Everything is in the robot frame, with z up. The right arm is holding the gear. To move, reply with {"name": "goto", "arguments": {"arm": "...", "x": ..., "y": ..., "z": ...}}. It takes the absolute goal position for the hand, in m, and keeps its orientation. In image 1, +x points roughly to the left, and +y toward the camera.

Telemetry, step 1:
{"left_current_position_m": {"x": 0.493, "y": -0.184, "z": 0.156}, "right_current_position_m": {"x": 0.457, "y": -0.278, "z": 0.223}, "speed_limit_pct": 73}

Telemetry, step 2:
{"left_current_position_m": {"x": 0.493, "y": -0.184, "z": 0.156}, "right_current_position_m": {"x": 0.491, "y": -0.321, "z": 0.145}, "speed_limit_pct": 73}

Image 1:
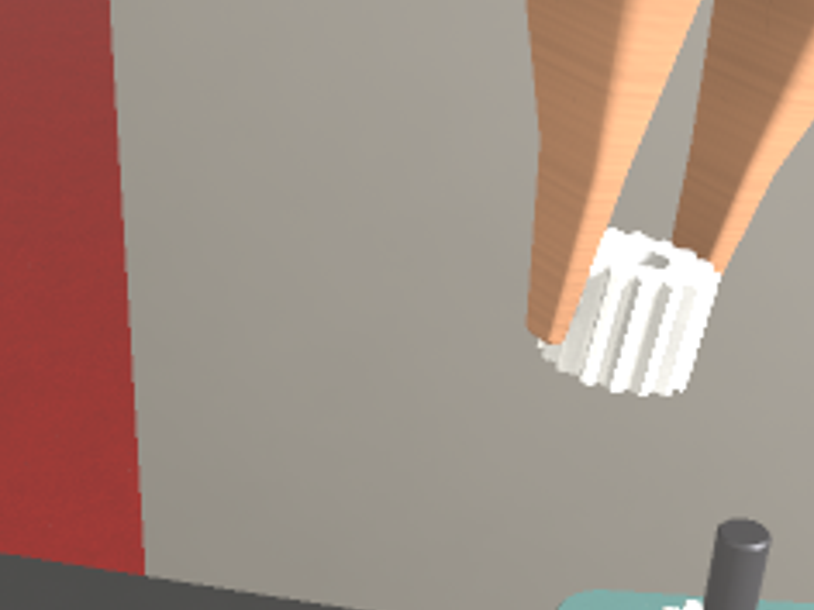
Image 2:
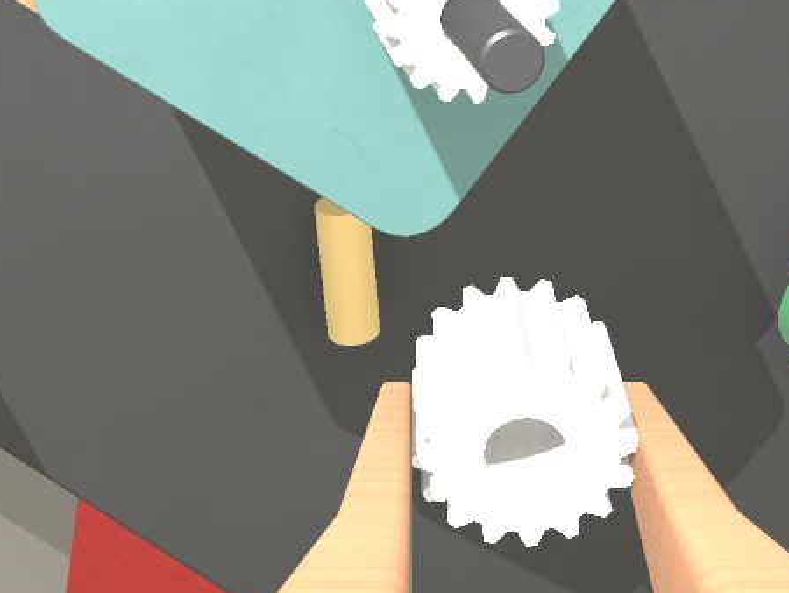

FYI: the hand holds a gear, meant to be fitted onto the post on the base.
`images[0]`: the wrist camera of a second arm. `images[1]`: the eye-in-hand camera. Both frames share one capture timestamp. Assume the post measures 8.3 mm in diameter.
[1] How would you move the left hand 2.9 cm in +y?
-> {"name": "goto", "arguments": {"arm": "left", "x": 0.493, "y": -0.155, "z": 0.156}}
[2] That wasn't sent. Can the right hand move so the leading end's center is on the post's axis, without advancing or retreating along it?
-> {"name": "goto", "arguments": {"arm": "right", "x": 0.469, "y": -0.293, "z": 0.145}}
